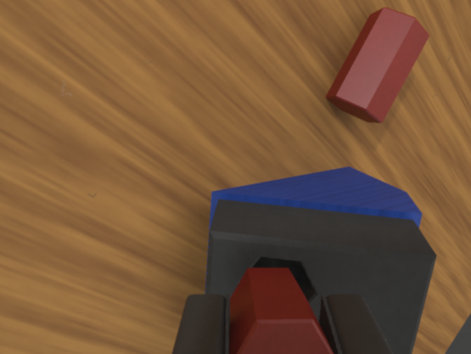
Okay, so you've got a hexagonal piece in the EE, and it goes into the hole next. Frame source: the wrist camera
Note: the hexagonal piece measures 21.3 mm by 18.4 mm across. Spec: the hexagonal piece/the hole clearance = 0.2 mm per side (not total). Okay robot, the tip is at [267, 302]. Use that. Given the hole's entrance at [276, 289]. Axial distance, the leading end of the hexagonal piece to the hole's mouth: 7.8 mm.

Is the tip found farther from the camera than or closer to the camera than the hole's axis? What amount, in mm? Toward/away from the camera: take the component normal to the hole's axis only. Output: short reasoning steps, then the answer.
Tip at [267, 302], hole at [276, 289]
Gap along the axis ≈ 7.8 mm
Pushed straight in, it lands at [268, 284]
Its miss has a component of 4.4 px closer to the camera
Scale that way ≈ 3.07 px/mm
Offset = 4.4 / 3.07 = 1.4 mm
Final answer: 1.4 mm closer
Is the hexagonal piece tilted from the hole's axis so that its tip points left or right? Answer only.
Left
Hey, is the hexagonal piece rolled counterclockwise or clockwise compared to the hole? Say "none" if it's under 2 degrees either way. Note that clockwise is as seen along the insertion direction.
Counterclockwise
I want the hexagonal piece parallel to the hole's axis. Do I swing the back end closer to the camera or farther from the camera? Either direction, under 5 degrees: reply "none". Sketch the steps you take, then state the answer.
If it were straight, the hexagonal piece would be seen about 37° from end-on
It's seen about 21° from end-on
Its back end leans 37 - 21 = 16° closer to the camera, so its tip points farther from the camera
Final answer: Farther
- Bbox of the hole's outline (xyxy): [240, 258, 313, 318]
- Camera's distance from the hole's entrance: 13.0 cm
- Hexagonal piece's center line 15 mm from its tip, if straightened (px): [266, 343]
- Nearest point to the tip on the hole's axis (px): [276, 307]
